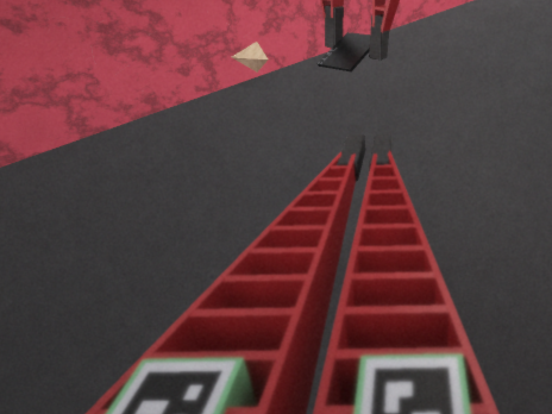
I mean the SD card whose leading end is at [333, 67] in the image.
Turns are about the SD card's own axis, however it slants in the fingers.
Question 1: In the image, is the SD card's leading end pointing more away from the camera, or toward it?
Toward
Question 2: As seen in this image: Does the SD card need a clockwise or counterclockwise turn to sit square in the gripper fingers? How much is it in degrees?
Clockwise, 7°
